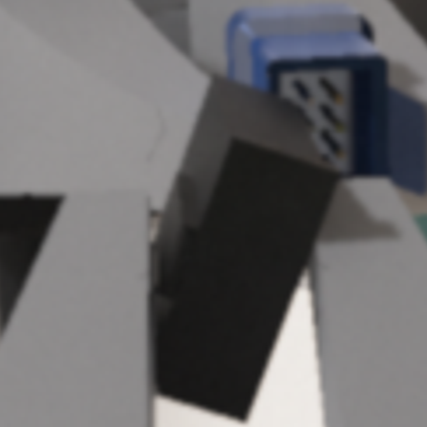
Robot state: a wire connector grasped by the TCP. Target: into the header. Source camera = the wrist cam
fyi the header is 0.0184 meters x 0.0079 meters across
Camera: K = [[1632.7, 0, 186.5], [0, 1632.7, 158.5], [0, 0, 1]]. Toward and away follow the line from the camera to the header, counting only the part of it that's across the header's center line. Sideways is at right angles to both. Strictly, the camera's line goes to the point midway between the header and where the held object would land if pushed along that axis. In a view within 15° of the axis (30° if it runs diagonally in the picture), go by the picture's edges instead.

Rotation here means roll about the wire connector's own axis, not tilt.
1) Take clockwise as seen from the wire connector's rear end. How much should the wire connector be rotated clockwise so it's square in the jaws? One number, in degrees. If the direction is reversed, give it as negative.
-22
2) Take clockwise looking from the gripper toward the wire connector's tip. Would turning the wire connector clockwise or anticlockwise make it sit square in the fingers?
Anticlockwise
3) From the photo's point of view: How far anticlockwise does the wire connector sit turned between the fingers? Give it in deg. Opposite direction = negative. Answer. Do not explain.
-22
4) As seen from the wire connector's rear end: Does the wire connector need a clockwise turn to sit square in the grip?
No
